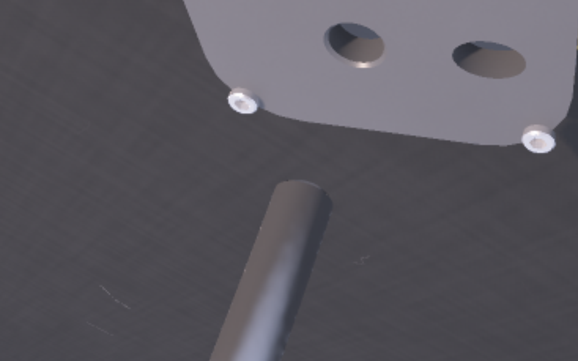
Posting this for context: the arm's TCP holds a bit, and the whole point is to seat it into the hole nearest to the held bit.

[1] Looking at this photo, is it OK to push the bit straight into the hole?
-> Yes. It's lined up and straight, so push it straight in.
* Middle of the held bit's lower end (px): (305, 193)
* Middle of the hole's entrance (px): (355, 45)
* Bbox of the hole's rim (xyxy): [327, 25, 383, 65]
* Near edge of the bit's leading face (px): (309, 181)
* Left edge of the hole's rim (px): (327, 36)
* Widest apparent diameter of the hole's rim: 58 px
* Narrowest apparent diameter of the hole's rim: 37 px
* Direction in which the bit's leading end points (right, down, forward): [0.37, -0.81, 0.46]
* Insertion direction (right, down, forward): [0.37, -0.81, 0.46]
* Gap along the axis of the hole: 0.0321 m
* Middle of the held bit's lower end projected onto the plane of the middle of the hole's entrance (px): (355, 46)
